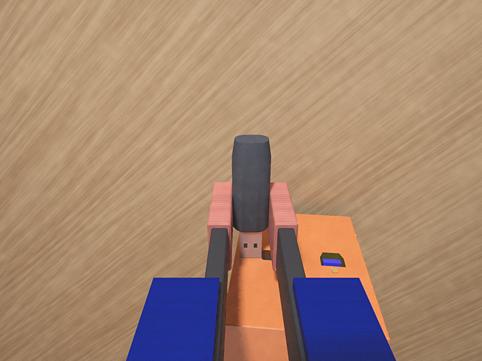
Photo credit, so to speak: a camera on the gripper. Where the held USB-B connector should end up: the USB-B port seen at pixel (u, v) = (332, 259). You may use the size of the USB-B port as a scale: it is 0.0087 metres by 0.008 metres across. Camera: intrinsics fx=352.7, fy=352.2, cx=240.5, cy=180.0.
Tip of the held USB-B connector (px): (250, 252)
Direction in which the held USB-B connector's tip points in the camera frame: [0.00, 0.90, 0.43]
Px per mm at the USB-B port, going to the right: 2.8
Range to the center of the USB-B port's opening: 13.7 cm
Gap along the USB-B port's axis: 0.2 mm
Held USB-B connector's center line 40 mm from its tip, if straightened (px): (251, 152)
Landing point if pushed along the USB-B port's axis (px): (250, 252)
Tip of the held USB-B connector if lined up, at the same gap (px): (332, 259)

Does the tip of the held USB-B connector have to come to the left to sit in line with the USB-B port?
No

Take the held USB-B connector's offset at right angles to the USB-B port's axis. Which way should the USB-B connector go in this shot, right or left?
It should go right.

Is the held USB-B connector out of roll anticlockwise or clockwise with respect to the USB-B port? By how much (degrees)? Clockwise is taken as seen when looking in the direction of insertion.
Anticlockwise, 6 deg
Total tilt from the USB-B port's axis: 0 deg
